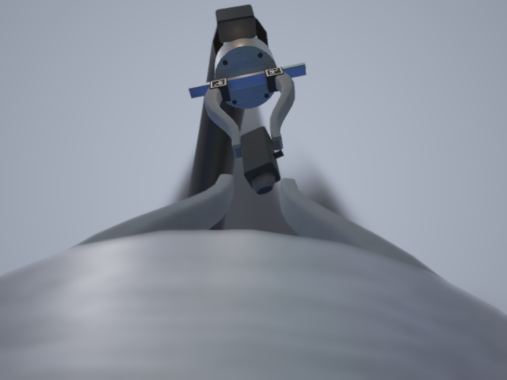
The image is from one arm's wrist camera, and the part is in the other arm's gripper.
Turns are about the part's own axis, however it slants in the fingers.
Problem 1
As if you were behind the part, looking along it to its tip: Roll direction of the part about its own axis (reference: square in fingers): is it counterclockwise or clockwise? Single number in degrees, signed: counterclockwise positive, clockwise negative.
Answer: -15.2
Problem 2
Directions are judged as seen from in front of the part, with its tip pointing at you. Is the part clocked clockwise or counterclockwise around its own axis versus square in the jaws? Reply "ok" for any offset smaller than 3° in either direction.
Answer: Counterclockwise
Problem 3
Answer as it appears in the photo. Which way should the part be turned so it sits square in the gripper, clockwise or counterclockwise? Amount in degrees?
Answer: Clockwise, 15.2°
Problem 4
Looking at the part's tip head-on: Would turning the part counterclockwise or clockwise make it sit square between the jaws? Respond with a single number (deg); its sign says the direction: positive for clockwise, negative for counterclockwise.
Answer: 15.2
